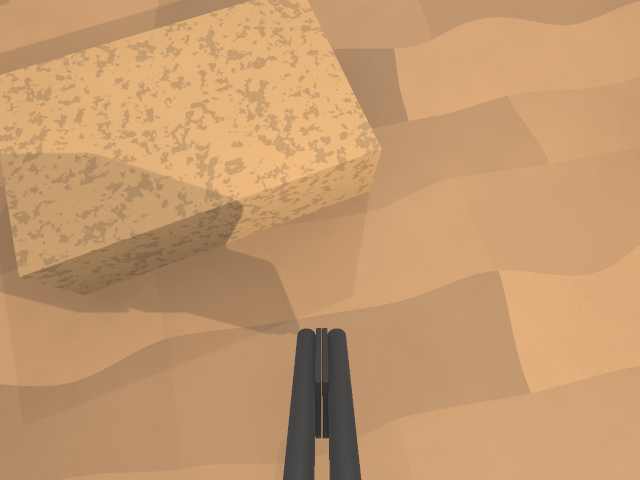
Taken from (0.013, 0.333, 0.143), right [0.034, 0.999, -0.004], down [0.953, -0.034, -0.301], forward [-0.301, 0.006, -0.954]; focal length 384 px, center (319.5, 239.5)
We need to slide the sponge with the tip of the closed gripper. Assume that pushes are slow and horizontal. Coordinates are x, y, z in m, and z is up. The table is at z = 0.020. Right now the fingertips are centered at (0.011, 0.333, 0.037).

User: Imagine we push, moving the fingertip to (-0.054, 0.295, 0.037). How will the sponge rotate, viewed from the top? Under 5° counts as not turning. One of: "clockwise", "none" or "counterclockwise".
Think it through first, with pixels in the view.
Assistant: The push goes from (321, 353) to (193, 143).
In the view, it goes mostly up.
The center of mass is at (193, 139). Projected to the push's height, it's at (190, 134).
The push's line passes through the center of mass.
Pushing up, through the center of mass, slides it with almost no turn.
Answer: none

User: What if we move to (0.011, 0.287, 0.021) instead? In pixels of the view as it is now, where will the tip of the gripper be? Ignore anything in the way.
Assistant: (171, 357)

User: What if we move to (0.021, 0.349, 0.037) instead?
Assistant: (385, 391)

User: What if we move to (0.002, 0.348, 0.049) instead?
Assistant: (383, 310)
